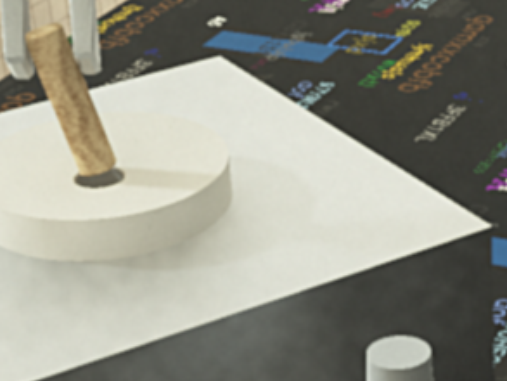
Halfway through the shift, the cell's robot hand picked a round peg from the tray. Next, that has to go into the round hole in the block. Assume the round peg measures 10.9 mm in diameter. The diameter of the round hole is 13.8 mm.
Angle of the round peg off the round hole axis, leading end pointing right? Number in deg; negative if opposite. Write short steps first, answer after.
Leading end at (99, 169)
30 mm back along its center line: (58, 69)
If it were straight, that would be at (84, 68)
The difference has a component of 26.4 px left
At about 3.73 px/mm, that's 26.4 / 3.73 = 7.1 mm
Its rear end leans asin(7.1 / 30) = 14° that way, so its leading end points right
Answer: +14
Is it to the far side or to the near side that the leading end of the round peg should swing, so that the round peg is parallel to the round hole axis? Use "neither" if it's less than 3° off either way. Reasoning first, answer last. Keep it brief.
If it were straight, the round peg would be seen about 66° from end-on
It's seen about 76° from end-on
Its rear end leans 76 - 66 = 10° to the far side, so its leading end points to the near side
Answer: Far side
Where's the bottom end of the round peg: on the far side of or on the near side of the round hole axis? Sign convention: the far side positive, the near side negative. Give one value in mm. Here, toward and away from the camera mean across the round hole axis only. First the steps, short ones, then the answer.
Leading end at (99, 169), round hole at (99, 177)
Gap along the axis ≈ 1.5 mm
Pushed straight in, it lands at (100, 174)
Its miss has a component of 2.7 px to the far side
Scale that way ≈ 1.49 px/mm
Offset = 2.7 / 1.49 = 1.8 mm
Answer: +1.8
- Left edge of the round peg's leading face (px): (83, 175)
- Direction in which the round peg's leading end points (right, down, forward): [0.28, 0.86, 0.43]
